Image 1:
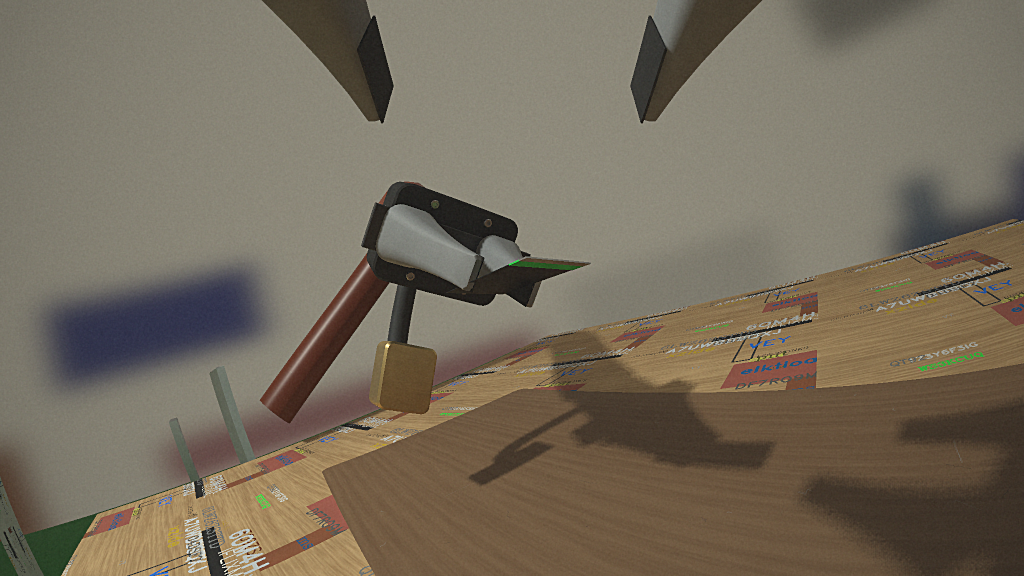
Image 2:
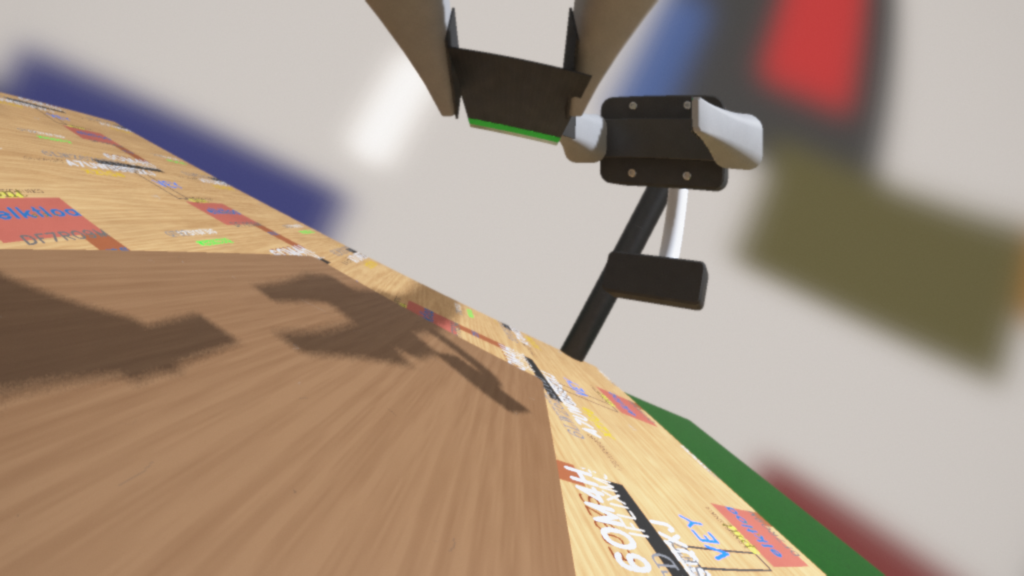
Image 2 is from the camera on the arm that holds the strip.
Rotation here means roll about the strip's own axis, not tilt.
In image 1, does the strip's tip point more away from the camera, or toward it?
toward
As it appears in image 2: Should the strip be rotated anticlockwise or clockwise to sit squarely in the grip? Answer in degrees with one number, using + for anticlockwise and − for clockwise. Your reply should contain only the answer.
13
